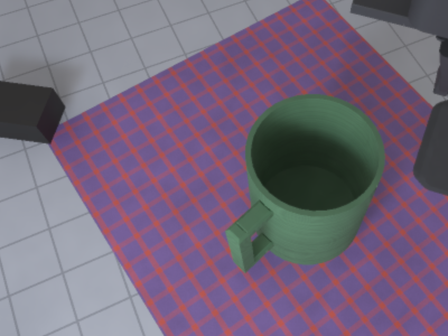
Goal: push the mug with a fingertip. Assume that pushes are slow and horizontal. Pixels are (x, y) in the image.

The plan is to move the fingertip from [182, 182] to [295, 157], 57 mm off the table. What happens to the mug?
It slides, and turns clockwise by about 35° (seen from above).
